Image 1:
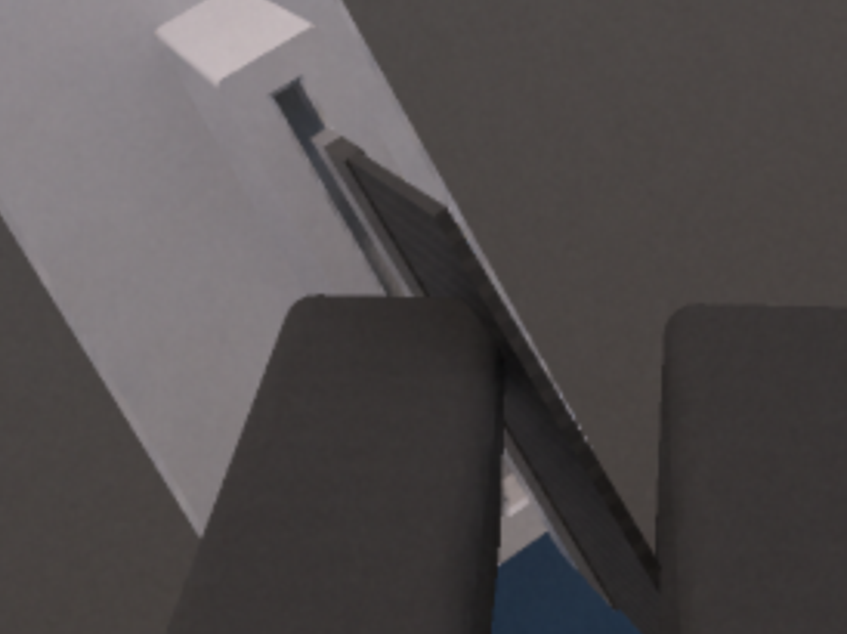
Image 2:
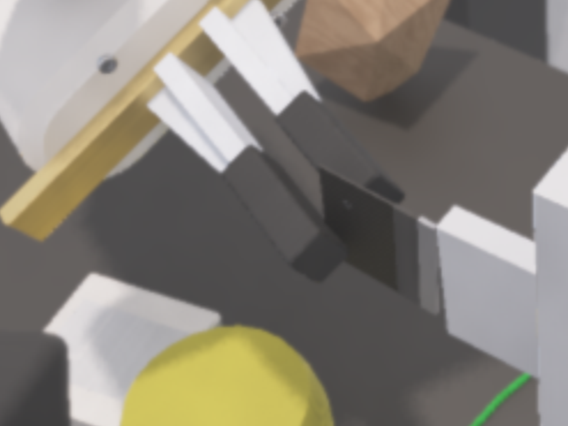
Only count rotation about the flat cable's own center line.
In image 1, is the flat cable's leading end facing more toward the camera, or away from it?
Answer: Away
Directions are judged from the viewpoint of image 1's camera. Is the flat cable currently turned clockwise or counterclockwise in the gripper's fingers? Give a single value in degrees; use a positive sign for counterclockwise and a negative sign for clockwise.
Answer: 33
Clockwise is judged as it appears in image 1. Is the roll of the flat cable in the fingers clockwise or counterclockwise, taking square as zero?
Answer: Counterclockwise
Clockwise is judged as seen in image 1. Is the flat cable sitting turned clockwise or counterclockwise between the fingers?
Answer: Counterclockwise
